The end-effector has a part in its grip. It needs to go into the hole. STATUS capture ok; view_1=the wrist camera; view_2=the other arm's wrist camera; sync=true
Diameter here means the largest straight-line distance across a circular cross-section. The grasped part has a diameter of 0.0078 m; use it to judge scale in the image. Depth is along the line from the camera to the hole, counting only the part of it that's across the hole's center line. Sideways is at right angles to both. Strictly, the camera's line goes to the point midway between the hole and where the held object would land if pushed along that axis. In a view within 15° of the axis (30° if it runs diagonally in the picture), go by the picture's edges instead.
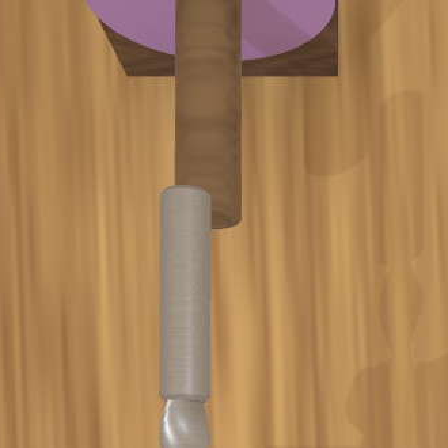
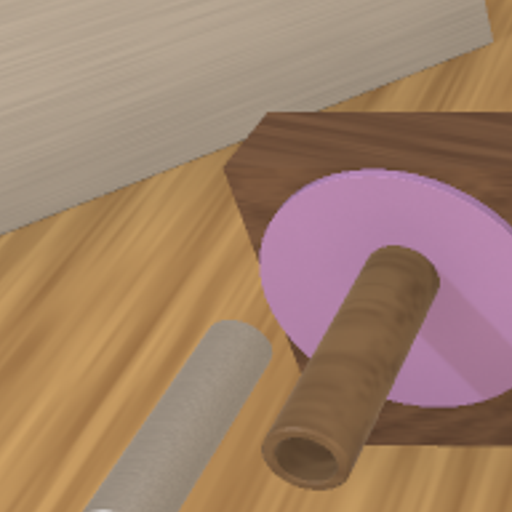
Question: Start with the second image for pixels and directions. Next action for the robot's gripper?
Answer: Move the part 0.0139 m right and 0.0186 m away from the camera. Then guide it straight in.
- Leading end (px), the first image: (185, 191)
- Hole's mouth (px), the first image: (208, 220)
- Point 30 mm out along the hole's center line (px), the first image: (207, 385)
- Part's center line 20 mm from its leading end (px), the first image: (185, 319)
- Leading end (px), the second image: (242, 341)
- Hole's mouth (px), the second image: (305, 461)
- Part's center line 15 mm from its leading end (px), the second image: (188, 423)
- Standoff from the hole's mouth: 0.0029 m
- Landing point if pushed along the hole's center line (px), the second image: (251, 326)
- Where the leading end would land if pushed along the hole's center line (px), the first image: (185, 173)
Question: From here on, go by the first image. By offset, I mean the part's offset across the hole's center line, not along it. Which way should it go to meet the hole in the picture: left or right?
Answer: Right
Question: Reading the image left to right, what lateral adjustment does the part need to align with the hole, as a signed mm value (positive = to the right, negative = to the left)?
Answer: +3.8 mm
